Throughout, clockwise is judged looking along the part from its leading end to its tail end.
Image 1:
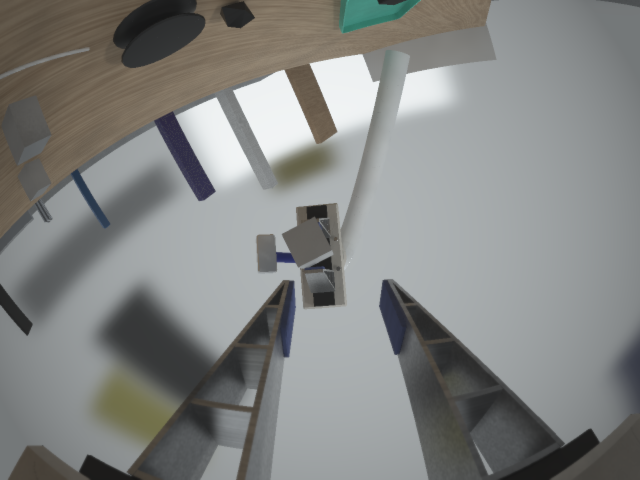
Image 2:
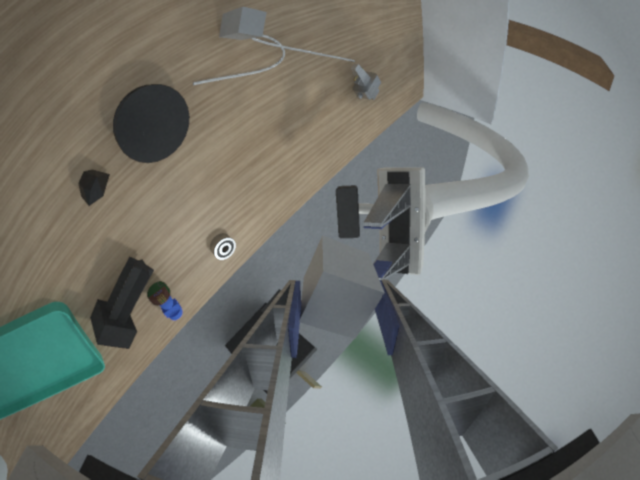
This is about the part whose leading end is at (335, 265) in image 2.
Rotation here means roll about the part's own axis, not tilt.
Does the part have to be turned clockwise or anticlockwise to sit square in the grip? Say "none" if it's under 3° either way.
clockwise
